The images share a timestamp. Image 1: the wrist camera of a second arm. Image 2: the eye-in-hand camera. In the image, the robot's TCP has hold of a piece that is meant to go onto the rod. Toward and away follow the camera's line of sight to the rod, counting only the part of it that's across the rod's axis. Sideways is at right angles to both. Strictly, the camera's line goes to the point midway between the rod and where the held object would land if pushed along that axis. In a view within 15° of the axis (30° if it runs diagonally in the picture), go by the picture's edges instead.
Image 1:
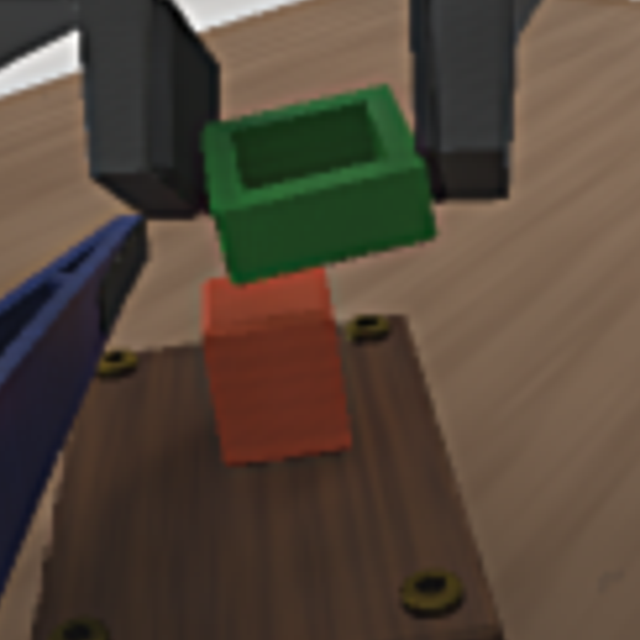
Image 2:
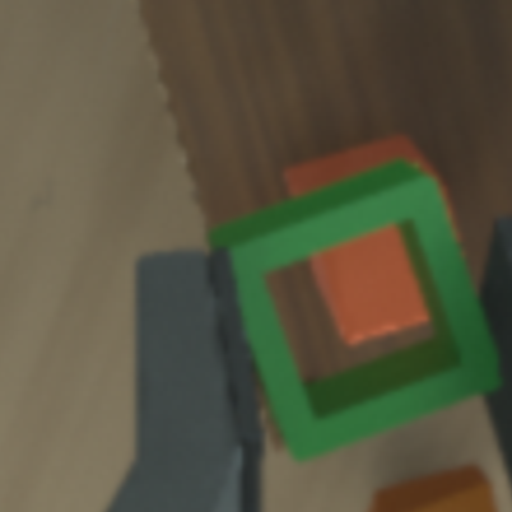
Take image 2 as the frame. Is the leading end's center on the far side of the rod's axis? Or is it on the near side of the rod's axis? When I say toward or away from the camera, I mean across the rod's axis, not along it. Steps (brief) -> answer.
Image 2: leading end at (340, 292), rod at (397, 268)
Image 1: leading end at (321, 215), rod at (264, 292)
Let g be the gap along the axis, d the offset away from image 2's camera, and s the offset to the right in image 2
s ≈ -6.0 mm
In image 2 it looks -0.7 mm out along the axis: 0.46 g + 0.88 d + 0.04 s = -0.7
In image 1 it looks 6.9 mm out along the axis: 0.92 g + 0.4 d - 0.07 s = 6.9
Solving: g = 9.4 mm, d = -5.4 mm
=> Near side

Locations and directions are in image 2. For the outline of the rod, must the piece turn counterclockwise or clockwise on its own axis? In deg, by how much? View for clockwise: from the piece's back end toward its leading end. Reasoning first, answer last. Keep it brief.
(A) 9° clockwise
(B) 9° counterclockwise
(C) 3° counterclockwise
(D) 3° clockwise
Across its leading end, its midline runs from (239, 330) to (440, 254)
Matched to the rod, that would run from (237, 326) to (442, 259)
So it's rolled about 3° counterclockwise
=> D

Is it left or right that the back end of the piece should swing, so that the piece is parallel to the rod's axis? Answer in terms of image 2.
Left

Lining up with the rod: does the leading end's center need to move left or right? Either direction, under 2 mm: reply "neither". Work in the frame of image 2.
Right

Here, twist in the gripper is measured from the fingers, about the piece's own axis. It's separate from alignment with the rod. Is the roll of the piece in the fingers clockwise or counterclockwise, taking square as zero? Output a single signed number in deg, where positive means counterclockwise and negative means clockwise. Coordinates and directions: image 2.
+13
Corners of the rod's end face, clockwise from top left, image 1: (209, 278), (315, 263), (323, 308), (208, 324)
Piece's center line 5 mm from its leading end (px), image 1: (312, 172)
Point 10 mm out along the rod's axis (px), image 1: (251, 205)
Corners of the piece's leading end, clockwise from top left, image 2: (203, 230), (405, 154), (475, 353), (275, 430)
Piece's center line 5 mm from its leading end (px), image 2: (354, 308)
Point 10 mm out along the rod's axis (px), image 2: (424, 312)
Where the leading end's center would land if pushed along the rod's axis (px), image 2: (320, 253)
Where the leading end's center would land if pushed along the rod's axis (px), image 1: (332, 298)
